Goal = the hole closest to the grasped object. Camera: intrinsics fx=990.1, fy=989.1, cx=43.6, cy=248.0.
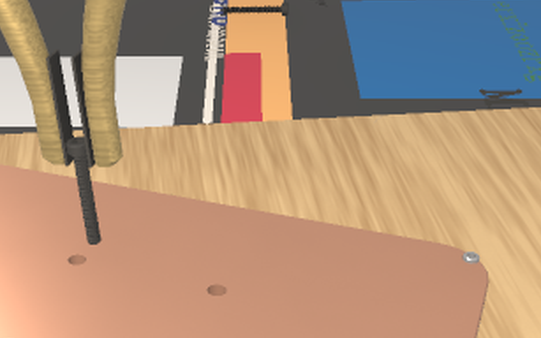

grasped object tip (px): (94, 241)
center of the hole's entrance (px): (77, 259)
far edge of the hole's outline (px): (76, 254)
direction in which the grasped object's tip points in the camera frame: [0.17, 0.85, 0.50]
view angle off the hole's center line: 56°
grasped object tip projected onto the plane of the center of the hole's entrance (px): (95, 253)
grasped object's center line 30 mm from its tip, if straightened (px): (88, 146)

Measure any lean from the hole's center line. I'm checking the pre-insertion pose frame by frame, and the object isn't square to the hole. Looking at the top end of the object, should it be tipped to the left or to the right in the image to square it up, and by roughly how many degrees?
To the right, about 5°

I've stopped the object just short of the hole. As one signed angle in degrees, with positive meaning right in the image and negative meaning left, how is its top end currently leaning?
-5°

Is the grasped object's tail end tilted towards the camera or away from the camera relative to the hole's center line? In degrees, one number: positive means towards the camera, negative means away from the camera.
-3

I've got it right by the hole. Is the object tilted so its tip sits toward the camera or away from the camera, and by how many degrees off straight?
Tip toward the camera, 3°

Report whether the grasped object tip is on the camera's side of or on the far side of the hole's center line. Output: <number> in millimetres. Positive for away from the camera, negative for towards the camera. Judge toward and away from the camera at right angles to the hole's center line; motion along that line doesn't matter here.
3
